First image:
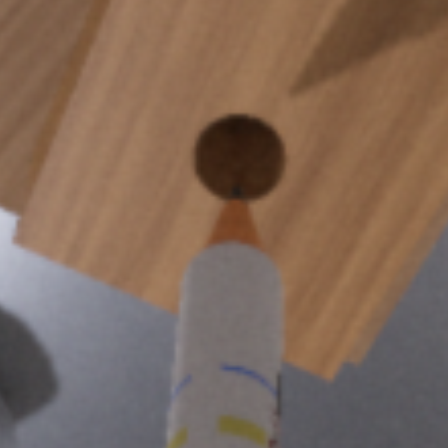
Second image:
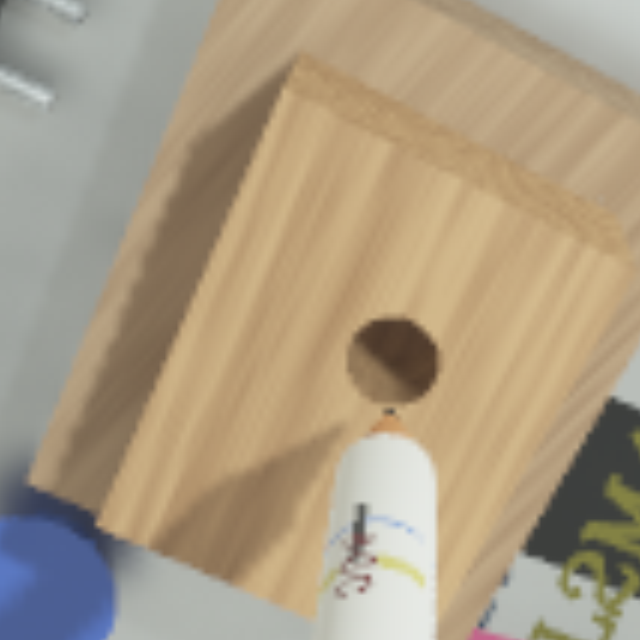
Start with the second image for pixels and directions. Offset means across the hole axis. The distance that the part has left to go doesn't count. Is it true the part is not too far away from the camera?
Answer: No
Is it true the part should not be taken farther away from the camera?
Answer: Yes
